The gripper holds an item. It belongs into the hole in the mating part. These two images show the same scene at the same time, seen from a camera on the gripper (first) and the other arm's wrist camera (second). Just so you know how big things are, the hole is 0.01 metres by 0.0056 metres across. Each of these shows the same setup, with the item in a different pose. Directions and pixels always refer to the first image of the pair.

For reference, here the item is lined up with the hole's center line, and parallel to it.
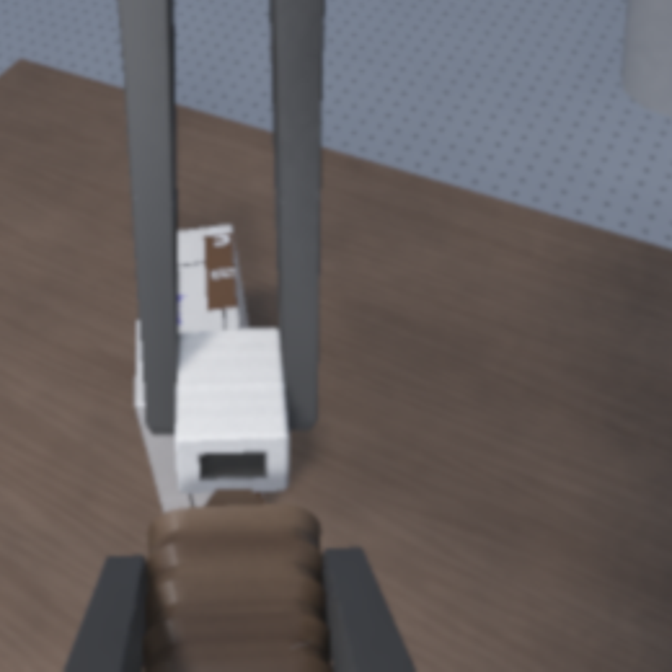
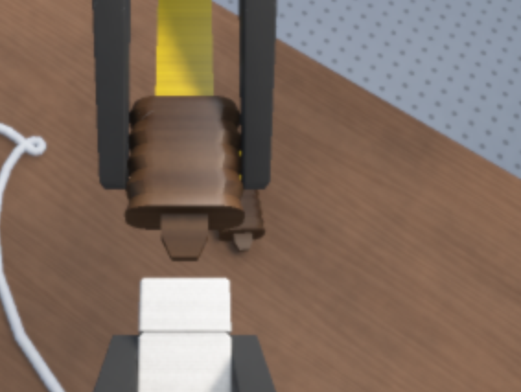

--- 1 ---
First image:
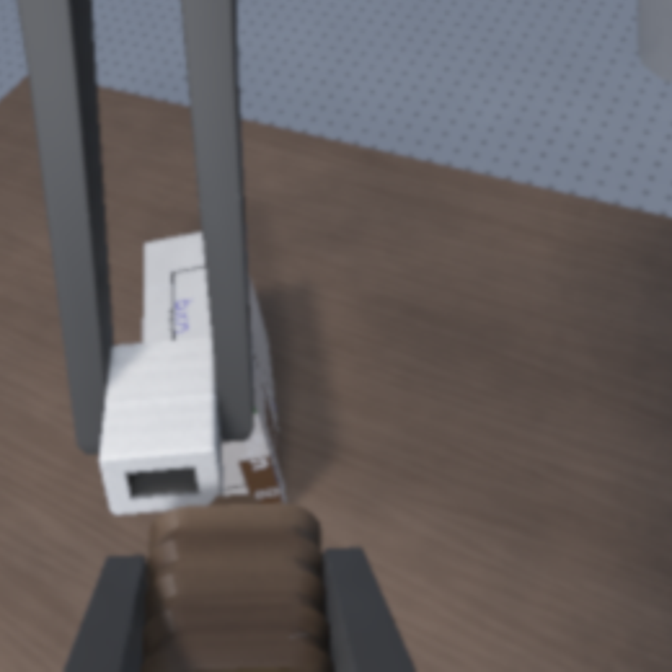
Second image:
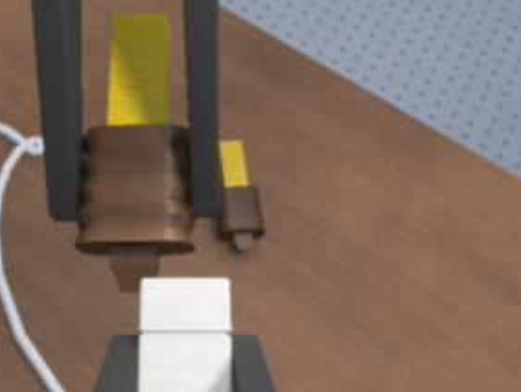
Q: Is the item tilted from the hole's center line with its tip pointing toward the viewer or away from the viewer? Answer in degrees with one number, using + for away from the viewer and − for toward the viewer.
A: 5
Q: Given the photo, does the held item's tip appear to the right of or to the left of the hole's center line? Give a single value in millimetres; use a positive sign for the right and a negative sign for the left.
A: 11
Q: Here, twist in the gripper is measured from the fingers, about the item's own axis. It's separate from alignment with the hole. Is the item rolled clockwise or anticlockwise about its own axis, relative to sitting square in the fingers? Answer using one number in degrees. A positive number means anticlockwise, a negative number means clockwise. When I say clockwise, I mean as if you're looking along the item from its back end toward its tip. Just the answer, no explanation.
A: 0
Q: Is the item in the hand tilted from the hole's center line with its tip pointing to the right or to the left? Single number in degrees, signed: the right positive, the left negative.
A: 1
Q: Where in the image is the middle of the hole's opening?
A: (162, 483)
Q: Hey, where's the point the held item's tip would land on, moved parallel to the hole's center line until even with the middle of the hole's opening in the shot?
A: (234, 499)
